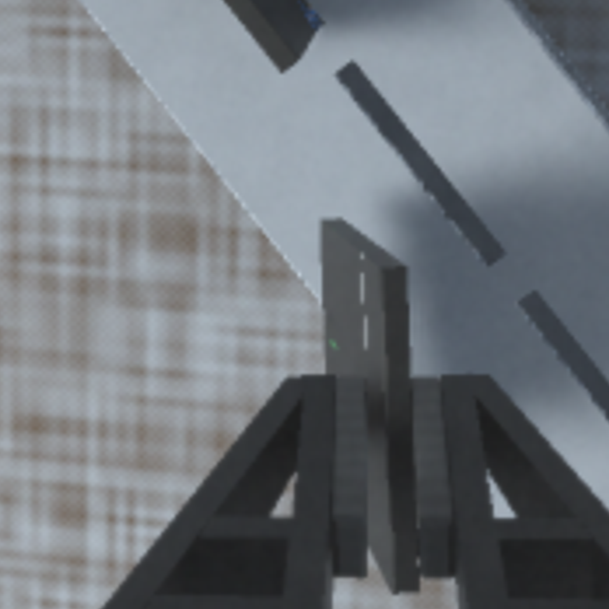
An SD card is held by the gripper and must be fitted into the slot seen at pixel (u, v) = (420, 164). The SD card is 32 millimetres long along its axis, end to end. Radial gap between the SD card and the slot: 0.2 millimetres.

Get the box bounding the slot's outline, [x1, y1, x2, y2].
[332, 59, 507, 268]

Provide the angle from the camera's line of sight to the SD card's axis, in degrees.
14°

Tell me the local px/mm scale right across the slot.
10.3

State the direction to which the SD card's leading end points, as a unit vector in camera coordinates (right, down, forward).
[-0.07, 0.03, 1.00]

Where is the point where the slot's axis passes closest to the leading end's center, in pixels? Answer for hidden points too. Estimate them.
(417, 187)

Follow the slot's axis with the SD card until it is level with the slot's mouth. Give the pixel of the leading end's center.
(341, 313)

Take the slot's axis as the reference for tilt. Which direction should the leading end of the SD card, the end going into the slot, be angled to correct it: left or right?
right

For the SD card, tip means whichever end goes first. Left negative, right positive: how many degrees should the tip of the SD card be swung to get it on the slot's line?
12°

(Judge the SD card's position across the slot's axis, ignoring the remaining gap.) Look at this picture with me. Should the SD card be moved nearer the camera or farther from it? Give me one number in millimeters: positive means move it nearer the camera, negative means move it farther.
+17 mm

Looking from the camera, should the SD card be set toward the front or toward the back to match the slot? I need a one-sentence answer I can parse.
It should be set toward the front.

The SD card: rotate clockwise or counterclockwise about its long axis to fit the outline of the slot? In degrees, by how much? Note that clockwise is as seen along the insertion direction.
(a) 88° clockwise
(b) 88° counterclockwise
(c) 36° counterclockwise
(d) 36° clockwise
c

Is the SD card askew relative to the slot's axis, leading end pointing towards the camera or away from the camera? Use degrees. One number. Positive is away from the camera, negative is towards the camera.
+13

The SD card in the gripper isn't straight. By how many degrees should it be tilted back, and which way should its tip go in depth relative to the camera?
13°, tip toward the camera
